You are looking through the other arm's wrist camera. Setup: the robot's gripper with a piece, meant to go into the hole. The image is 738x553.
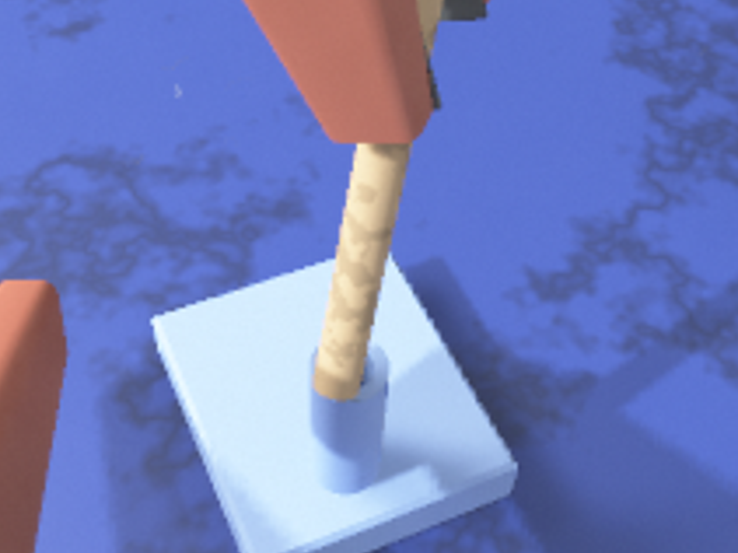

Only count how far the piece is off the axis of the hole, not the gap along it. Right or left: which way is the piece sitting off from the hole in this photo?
left

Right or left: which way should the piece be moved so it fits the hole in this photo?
right

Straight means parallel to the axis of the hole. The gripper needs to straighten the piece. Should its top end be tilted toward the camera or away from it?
toward

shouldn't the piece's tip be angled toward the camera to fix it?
no

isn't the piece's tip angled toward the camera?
yes

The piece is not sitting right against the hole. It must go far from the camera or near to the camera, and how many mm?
Far from the camera, by 3.8 mm.

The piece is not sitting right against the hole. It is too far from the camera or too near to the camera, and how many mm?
Too near to the camera, by 3.8 mm.

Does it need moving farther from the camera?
Yes.

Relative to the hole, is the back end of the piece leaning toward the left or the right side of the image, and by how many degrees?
Toward the right side, 8 degrees

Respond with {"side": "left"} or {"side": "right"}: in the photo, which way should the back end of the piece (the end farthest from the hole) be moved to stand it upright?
{"side": "left"}
